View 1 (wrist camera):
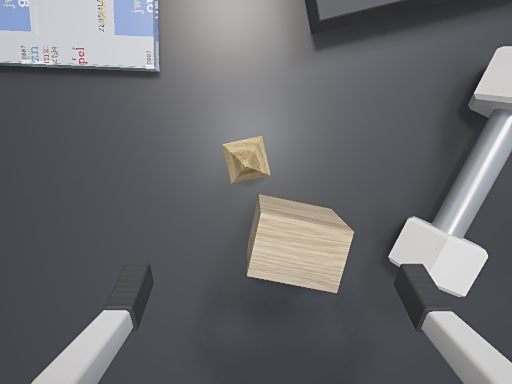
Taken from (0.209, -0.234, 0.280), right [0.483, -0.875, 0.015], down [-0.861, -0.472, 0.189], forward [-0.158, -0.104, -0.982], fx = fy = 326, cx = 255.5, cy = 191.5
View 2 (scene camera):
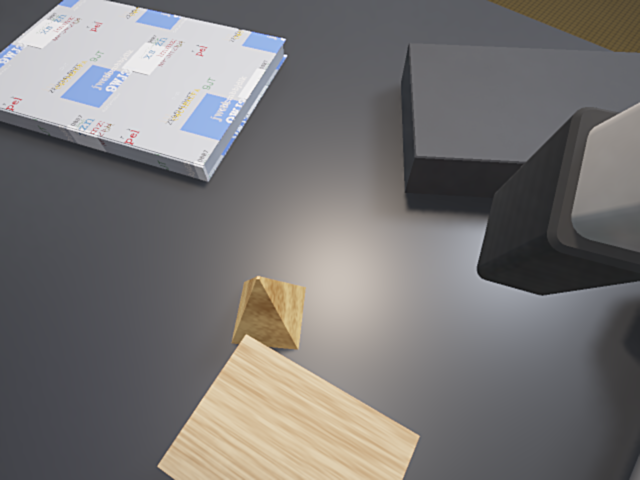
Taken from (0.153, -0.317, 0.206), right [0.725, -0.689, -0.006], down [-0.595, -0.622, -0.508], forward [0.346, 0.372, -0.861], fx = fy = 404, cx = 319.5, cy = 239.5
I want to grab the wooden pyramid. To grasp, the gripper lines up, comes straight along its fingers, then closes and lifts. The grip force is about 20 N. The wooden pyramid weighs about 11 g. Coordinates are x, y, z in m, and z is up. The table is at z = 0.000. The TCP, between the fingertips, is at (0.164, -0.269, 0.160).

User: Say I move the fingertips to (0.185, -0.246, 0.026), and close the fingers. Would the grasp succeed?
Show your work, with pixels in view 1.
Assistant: Open fingertips: (188, 163) and (310, 165)
Their height above the table: 0.026 m
Way in: clear.
The fingers overlap it by 0.016 m from their tips.
Width at the pads: 0.017 m
Once gripped, the pads press on it about 20° from head-on.
Weight: about 11 g
Center of mass: (246, 161)
The pads can hold that.
Answer: Yes

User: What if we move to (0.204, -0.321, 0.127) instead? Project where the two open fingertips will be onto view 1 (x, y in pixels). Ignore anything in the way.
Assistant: (304, 224) and (497, 226)

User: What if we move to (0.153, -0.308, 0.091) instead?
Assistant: (234, 267) and (388, 268)

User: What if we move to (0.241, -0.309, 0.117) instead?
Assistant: (317, 145) and (508, 147)

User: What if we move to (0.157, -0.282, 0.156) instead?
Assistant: (177, 298) and (408, 300)

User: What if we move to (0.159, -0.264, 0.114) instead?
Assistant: (167, 239) and (346, 240)

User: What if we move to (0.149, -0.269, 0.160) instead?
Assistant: (135, 304) and (375, 305)
